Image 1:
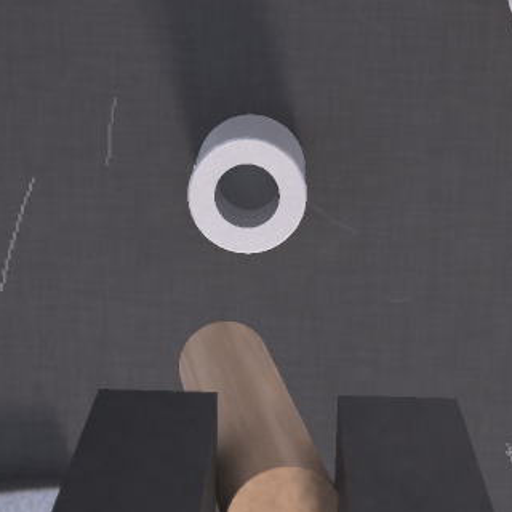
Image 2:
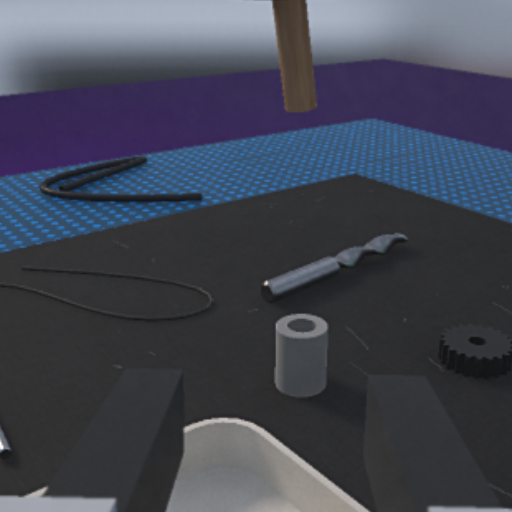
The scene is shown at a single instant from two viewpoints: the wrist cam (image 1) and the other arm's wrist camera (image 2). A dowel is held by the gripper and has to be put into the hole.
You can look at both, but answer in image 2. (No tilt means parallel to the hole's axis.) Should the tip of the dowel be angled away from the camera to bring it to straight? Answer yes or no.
no
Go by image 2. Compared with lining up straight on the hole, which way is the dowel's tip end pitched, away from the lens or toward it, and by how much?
Away from the lens, 6°
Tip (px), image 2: (301, 107)
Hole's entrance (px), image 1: (247, 196)
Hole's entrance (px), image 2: (302, 325)
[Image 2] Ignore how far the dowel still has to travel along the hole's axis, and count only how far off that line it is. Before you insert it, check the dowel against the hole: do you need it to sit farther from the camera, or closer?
Closer
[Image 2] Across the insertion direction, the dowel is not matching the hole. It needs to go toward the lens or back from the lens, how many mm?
Toward the lens, 3.0 mm.
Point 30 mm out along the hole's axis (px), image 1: (241, 233)
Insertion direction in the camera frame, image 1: [0.00, -0.25, 0.97]
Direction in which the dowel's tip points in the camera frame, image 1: [-0.16, -0.26, 0.95]
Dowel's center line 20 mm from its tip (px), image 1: (246, 422)
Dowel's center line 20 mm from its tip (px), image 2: (294, 48)
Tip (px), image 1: (224, 364)
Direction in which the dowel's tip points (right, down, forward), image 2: [0.13, 0.83, 0.54]
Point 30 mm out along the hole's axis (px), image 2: (303, 256)
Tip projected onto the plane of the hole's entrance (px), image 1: (245, 216)
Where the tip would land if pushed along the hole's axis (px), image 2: (296, 321)
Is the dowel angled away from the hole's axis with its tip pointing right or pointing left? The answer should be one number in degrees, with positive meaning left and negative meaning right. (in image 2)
-7
